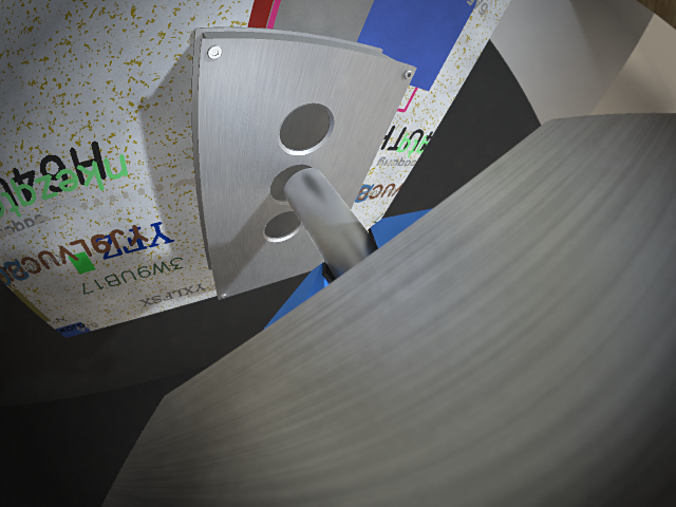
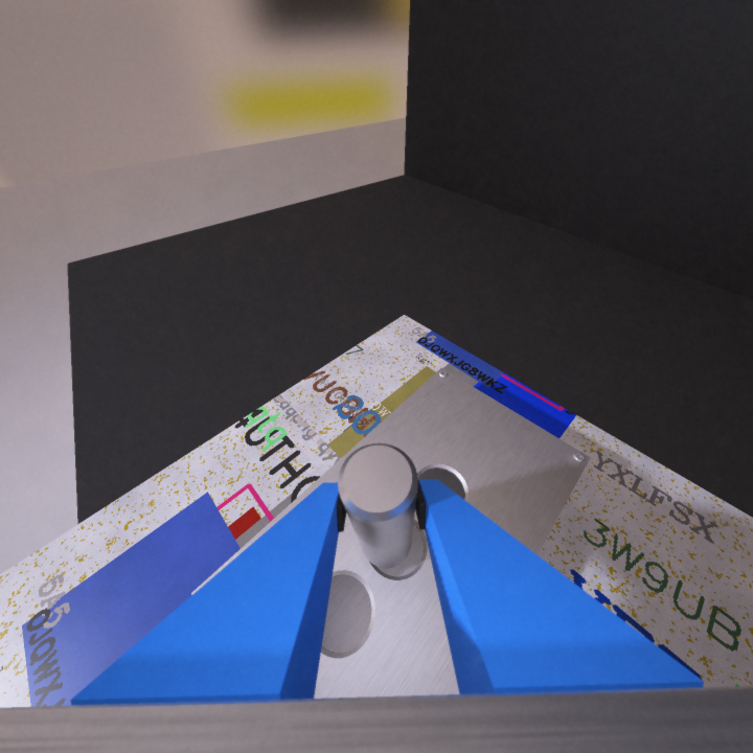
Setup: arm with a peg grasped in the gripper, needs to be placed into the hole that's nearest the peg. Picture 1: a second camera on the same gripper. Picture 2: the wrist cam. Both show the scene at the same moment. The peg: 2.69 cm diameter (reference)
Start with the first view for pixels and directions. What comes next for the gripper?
Move the peg 5.4 mm left. Then push it straight in.
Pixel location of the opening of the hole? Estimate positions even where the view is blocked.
(293, 185)
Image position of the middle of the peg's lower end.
(302, 183)
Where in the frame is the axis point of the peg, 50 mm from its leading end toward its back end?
(344, 243)
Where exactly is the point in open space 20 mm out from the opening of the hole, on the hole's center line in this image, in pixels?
(306, 207)
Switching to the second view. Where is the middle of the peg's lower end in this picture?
(386, 539)
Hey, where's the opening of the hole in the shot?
(396, 543)
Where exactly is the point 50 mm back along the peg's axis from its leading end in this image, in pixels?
(381, 508)
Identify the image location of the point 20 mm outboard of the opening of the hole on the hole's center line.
(397, 533)
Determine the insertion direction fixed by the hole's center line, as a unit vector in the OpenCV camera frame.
[0.03, 0.66, 0.75]
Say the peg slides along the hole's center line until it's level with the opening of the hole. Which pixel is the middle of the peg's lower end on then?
(386, 540)
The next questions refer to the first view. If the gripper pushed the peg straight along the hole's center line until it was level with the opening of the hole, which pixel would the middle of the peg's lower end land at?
(300, 181)
